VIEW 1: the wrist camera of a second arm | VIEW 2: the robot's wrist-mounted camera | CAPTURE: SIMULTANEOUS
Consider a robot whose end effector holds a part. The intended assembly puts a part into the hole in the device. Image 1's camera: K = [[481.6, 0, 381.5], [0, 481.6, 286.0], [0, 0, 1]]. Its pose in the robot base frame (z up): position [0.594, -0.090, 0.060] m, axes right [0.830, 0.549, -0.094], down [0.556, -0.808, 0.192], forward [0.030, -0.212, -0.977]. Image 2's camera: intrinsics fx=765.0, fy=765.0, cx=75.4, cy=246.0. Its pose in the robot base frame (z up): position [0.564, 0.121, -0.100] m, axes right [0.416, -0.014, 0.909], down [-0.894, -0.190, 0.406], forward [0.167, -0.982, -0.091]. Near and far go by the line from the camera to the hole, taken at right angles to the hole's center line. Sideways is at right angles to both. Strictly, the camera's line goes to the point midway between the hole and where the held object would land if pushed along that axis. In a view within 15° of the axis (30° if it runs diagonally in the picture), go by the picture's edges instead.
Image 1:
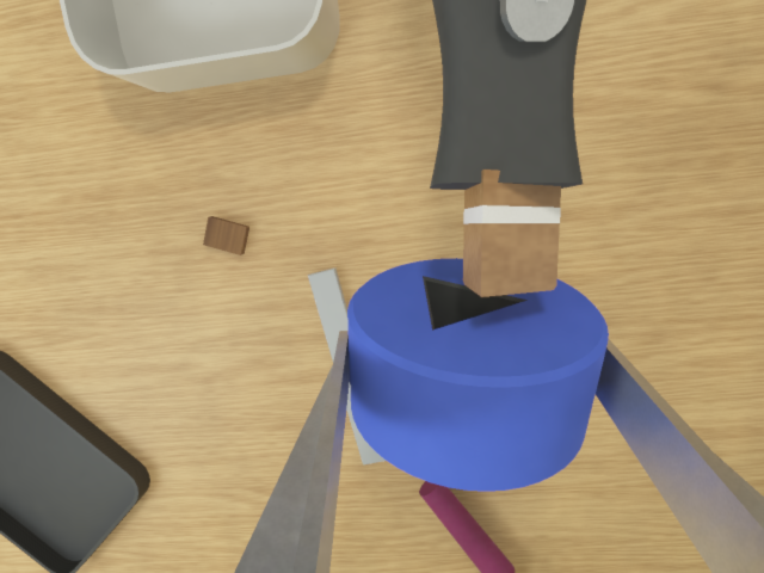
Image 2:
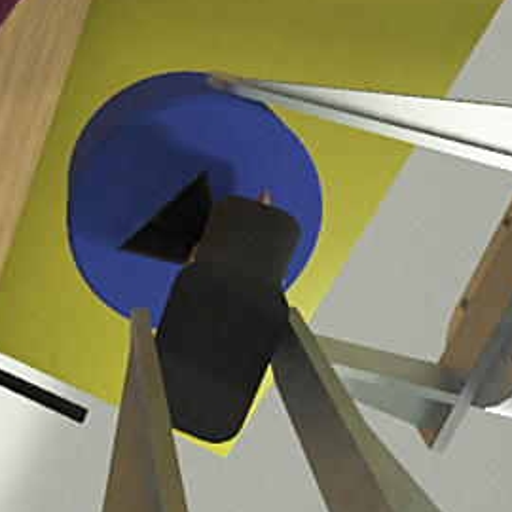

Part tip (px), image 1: (499, 290)
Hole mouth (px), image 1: (460, 300)
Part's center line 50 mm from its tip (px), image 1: (504, 105)
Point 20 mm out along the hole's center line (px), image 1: (465, 241)
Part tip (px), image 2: (248, 237)
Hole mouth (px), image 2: (183, 232)
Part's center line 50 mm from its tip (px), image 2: (227, 300)
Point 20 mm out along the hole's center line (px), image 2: (192, 259)
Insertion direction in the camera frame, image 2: [-0.01, -0.41, 0.91]
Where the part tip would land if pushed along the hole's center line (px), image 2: (240, 222)
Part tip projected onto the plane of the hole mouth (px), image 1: (495, 325)

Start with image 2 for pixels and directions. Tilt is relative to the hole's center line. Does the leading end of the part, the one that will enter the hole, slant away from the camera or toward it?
away

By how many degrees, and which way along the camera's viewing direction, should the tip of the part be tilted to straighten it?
12° toward the camera

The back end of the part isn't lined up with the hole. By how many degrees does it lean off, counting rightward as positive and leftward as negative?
-14°

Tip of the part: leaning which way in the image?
Right

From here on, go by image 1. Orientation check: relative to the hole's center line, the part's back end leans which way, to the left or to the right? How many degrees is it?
Left, 4°

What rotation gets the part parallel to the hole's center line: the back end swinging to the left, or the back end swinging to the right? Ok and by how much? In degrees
Right, 4°
